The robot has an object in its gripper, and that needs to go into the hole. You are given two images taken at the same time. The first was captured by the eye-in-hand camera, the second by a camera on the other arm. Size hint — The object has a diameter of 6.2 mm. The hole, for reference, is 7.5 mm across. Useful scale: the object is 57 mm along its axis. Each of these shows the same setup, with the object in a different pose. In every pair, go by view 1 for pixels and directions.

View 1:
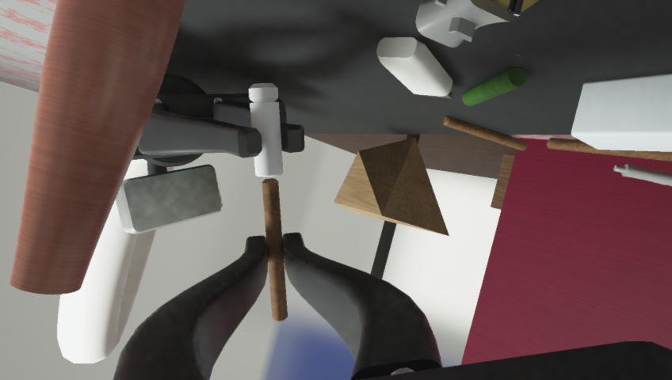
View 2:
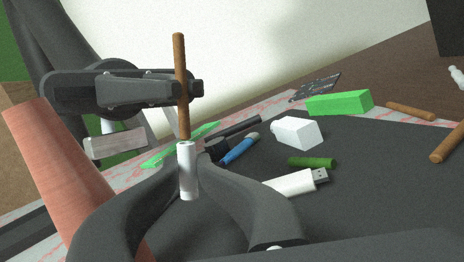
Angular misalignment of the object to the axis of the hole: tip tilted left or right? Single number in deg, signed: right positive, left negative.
0
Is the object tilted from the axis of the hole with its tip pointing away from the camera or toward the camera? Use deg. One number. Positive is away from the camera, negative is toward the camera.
0
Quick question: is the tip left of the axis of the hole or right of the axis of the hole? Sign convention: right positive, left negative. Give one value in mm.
0.0
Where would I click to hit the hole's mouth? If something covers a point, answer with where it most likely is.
(269, 174)
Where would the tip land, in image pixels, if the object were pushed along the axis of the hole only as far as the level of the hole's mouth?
(269, 174)
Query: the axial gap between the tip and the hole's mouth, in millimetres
1.8 mm

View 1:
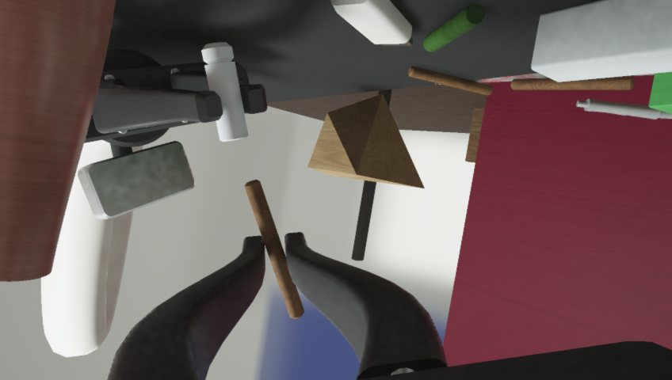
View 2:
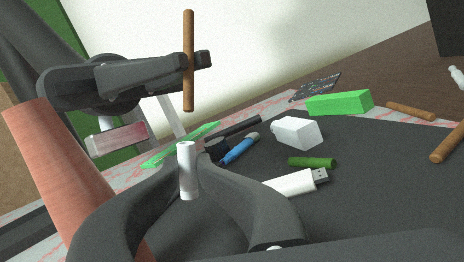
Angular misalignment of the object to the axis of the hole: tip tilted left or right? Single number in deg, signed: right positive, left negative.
-8
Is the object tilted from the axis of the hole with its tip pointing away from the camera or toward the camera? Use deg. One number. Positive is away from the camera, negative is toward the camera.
+8
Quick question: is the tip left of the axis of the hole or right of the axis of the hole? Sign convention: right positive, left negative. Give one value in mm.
+3.1
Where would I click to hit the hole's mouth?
(234, 138)
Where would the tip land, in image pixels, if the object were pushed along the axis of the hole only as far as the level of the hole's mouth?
(242, 137)
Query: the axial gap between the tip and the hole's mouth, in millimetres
16.9 mm

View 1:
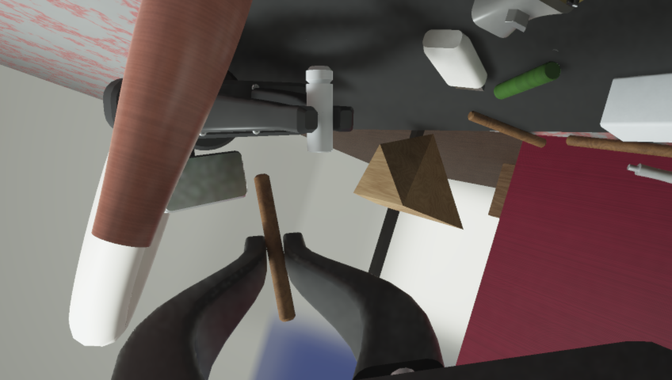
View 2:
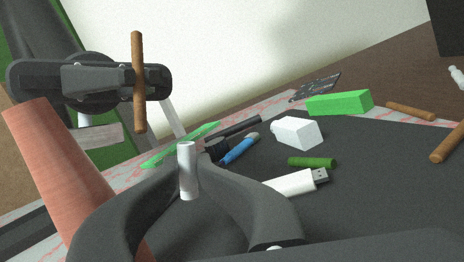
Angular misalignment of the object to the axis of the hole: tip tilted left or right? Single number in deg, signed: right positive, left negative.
-10
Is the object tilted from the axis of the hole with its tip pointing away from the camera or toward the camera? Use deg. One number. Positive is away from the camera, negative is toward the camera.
+21
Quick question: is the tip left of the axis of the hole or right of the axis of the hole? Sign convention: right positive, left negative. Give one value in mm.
-23.9
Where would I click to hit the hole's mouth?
(320, 151)
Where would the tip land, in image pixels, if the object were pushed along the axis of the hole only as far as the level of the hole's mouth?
(260, 152)
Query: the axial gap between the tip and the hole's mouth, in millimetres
9.0 mm

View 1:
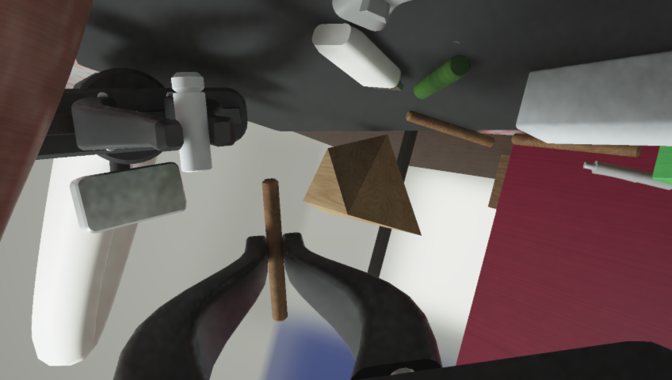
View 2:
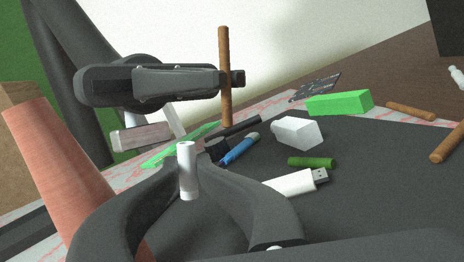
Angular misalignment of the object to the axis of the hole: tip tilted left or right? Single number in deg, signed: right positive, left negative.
0
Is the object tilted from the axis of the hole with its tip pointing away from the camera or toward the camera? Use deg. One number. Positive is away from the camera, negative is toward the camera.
0
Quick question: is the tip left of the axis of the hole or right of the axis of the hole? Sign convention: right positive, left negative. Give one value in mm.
+25.5
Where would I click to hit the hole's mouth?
(197, 169)
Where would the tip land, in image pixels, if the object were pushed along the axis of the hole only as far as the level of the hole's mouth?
(268, 163)
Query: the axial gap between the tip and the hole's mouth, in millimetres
5.9 mm

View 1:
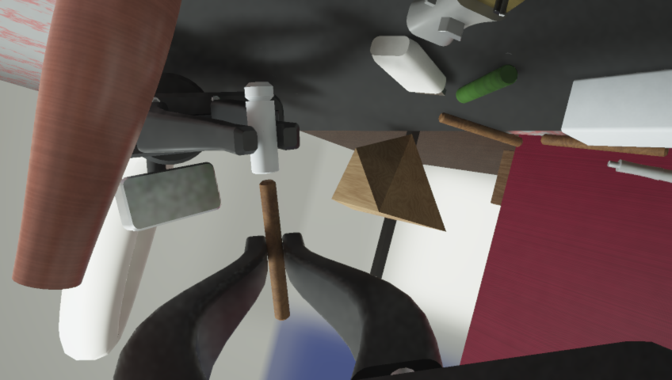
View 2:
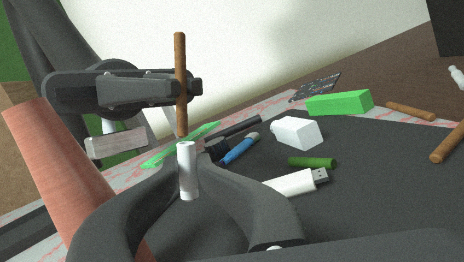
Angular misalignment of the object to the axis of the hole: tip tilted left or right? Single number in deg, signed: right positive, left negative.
-2
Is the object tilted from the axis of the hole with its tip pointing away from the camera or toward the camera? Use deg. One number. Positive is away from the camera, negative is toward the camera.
-2
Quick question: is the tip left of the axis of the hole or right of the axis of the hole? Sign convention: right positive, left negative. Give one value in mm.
+0.3
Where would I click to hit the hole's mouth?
(265, 171)
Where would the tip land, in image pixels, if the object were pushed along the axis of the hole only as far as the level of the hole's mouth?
(266, 173)
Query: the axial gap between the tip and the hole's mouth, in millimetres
2.8 mm

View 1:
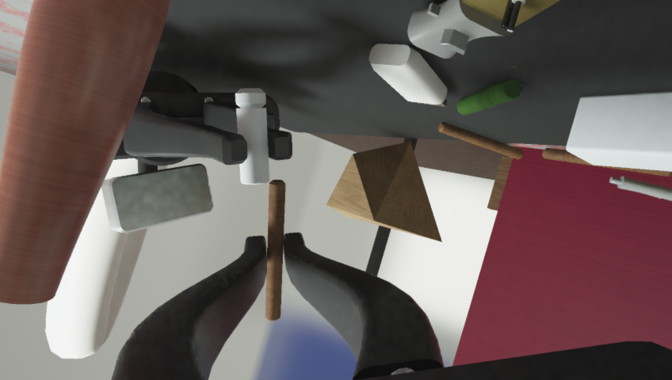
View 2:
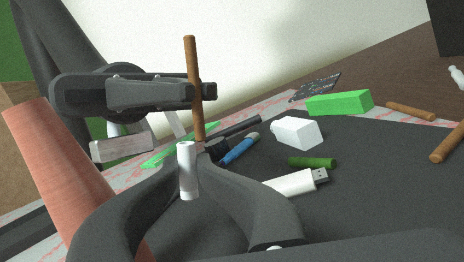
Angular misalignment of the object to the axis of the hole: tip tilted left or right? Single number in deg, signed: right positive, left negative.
+4
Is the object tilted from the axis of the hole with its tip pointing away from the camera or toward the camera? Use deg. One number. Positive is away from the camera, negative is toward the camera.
-2
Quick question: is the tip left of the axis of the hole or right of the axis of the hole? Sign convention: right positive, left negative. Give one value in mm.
+8.1
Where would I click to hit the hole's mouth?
(255, 182)
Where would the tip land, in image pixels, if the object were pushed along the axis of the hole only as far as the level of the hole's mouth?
(277, 179)
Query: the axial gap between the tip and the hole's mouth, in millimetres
0.3 mm
